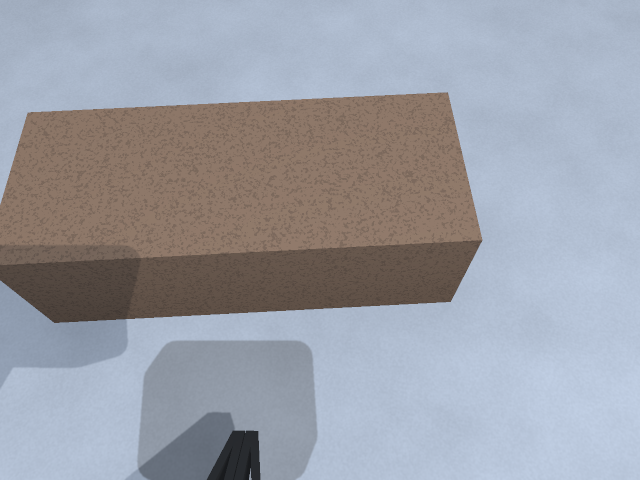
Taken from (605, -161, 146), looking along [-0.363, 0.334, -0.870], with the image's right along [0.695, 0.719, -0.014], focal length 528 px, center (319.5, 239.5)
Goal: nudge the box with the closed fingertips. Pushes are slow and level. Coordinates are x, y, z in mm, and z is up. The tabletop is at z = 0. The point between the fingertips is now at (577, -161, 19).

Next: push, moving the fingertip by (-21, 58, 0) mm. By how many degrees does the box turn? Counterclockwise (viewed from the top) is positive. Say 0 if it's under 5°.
15

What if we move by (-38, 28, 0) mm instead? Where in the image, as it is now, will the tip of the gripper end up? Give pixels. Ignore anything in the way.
(235, 257)
